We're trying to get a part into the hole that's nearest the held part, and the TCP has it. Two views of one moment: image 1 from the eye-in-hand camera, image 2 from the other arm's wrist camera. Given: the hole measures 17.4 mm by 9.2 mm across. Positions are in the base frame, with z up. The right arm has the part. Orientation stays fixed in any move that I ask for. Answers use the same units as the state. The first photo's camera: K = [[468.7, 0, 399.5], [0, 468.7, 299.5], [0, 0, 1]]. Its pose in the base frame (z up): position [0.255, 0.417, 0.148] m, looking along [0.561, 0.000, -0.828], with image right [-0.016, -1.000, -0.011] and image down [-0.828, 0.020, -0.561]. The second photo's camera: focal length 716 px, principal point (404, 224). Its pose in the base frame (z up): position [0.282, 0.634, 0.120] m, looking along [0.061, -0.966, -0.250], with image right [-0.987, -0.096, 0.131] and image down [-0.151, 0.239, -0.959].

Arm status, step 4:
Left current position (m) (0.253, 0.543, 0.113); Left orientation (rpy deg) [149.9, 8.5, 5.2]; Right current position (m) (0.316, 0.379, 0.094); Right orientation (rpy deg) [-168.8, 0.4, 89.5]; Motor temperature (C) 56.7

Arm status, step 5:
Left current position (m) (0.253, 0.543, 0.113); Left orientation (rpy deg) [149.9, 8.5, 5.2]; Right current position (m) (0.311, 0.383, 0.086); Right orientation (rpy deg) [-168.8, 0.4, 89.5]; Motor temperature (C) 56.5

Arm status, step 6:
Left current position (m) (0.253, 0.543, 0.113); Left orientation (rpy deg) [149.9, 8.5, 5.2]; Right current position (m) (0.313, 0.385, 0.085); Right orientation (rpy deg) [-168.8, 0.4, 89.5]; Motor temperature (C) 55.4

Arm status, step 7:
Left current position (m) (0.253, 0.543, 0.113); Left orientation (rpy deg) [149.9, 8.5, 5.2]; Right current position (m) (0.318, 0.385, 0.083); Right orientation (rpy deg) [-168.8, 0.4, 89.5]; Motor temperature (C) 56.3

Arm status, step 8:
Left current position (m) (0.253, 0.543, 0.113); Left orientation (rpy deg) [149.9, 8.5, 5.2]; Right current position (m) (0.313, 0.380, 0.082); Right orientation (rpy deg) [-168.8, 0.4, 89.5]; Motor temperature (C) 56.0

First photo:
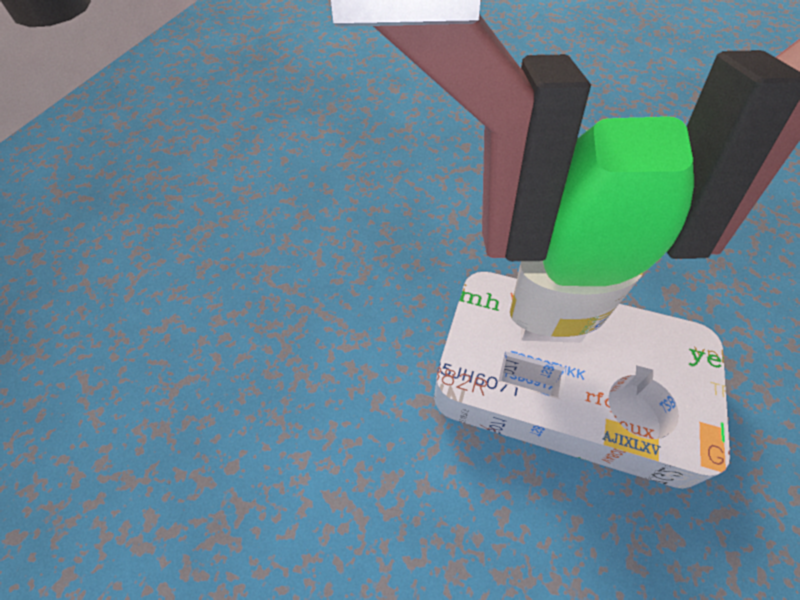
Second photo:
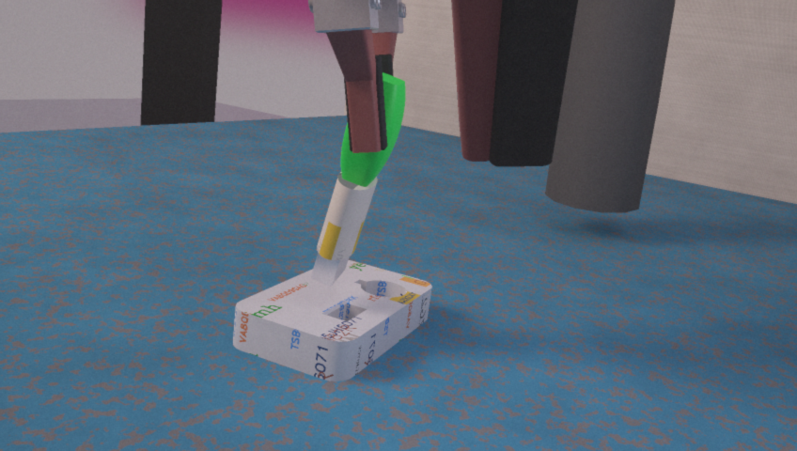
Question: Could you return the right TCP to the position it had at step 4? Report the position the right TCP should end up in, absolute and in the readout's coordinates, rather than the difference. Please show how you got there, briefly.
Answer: Now at (0.313, 0.380, 0.082)
Move by (0.003, -0.001, 0.012)
x: 0.313 + 0.003 = 0.316
y: 0.380 - 0.001 = 0.379
z: 0.082 + 0.012 = 0.094
Answer: (0.316, 0.379, 0.094)
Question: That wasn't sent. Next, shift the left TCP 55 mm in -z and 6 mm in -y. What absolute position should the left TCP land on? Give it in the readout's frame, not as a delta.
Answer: (0.253, 0.537, 0.058)
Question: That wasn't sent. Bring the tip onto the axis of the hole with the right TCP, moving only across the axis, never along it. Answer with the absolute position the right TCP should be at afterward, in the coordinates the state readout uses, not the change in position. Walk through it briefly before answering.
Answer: Now at (0.313, 0.380, 0.082)
Move by (-0.009, 0.004, 0.000)
x: 0.313 - 0.009 = 0.304
y: 0.380 + 0.004 = 0.384
z: 0.082 + 0.000 = 0.082
Answer: (0.304, 0.384, 0.082)
